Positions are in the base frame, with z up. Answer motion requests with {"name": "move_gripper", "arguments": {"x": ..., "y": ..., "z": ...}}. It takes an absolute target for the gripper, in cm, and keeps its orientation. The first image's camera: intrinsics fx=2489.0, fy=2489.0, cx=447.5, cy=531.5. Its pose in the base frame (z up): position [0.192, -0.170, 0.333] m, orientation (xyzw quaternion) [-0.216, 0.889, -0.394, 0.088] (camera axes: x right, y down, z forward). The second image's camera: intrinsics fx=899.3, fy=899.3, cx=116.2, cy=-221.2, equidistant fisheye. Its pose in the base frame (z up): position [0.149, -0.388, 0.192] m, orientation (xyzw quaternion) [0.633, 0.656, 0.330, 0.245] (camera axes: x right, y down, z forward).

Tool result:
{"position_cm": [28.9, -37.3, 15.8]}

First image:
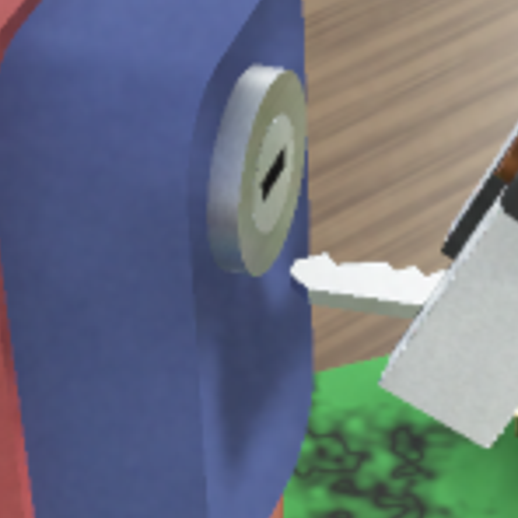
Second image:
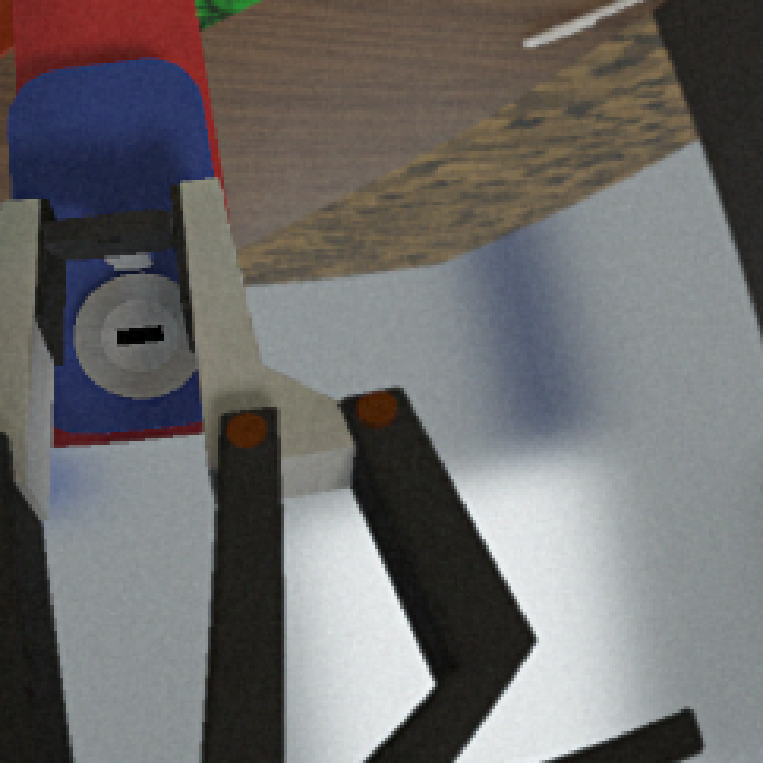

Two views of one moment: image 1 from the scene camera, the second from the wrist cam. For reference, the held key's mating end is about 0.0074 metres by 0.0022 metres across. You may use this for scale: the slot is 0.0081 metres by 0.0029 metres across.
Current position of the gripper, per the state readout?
[28.9, -37.3, 15.8]
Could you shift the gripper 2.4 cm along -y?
{"name": "move_gripper", "arguments": {"x": 28.9, "y": -39.7, "z": 15.8}}
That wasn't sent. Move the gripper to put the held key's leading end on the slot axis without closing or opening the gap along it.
{"name": "move_gripper", "arguments": {"x": 28.9, "y": -37.3, "z": 17.1}}
